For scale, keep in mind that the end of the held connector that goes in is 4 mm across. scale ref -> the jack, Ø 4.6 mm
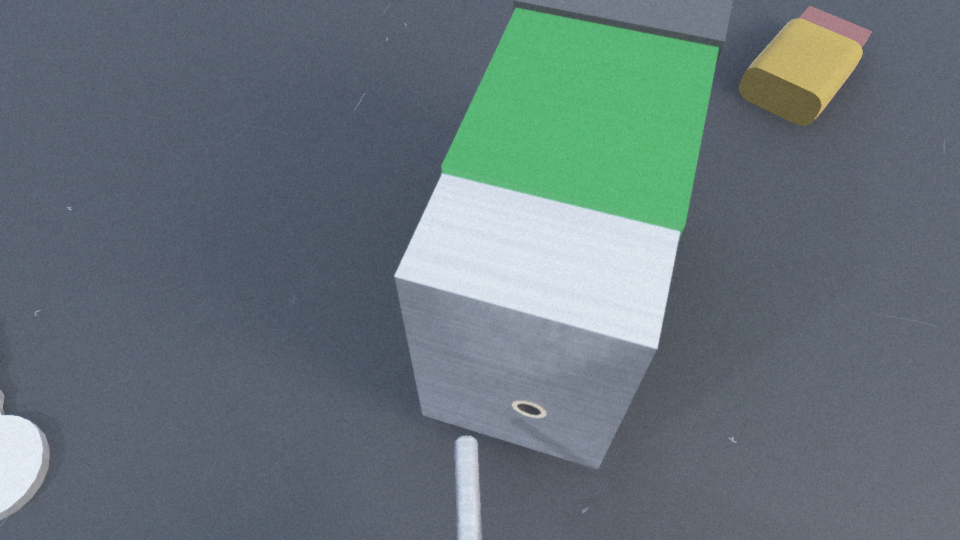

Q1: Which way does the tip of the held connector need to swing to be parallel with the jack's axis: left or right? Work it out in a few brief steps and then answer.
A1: Tip at (465, 438)
10 mm back along its center line: (467, 496)
If it were straight, that would be at (446, 494)
The difference has a component of 20.9 px right
At about 6.01 px/mm, that's 20.9 / 6.01 = 3.5 mm
Its tail end leans asin(3.5 / 10) = 20° that way, so its tip points left
=> Right
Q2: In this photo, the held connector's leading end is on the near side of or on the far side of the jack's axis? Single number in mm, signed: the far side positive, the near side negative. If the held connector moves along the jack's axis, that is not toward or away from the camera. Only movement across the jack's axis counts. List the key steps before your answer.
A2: Tip at (465, 438), jack at (529, 409)
Gap along the axis ≈ 9.1 mm
Pushed straight in, it lands at (481, 392)
Its miss has a component of 0.7 px to the near side
Scale that way ≈ 2.06 px/mm
Offset = 0.7 / 2.06 = 0.3 mm
=> -0.3
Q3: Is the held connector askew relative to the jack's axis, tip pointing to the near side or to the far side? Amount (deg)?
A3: 4° to the far side
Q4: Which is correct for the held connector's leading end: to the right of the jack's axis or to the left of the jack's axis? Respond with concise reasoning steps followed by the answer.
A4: Tip at (465, 438), jack at (529, 409)
Gap along the axis ≈ 9.1 mm
Pushed straight in, it lands at (481, 392)
Its miss has a component of 50.5 px left
Scale that way ≈ 5.53 px/mm
Offset = 50.5 / 5.53 = 9.1 mm
=> Left
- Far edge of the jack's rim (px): (527, 413)
